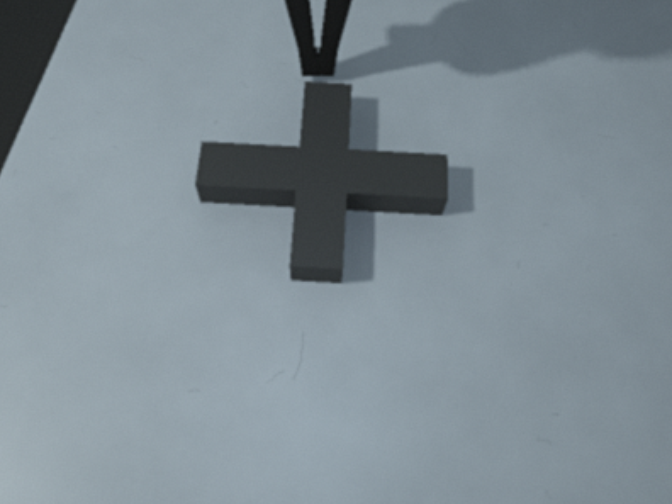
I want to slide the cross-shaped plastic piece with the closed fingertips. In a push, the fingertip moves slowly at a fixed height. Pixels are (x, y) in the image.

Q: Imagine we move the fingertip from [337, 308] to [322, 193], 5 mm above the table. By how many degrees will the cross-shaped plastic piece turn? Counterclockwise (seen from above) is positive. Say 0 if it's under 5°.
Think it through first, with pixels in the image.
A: In the image, it goes mostly up.
The center of mass is at [322, 178]. Projected to the push's height, it's at [322, 183].
The push's line passes through the center of mass.
Pushing up, through the center of mass, slides it with almost no turn.
Answer: 0
